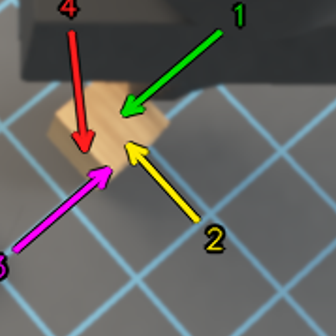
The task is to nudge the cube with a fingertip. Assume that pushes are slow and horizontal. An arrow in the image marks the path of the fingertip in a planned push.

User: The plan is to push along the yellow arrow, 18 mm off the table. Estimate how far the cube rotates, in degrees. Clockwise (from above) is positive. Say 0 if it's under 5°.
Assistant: 0
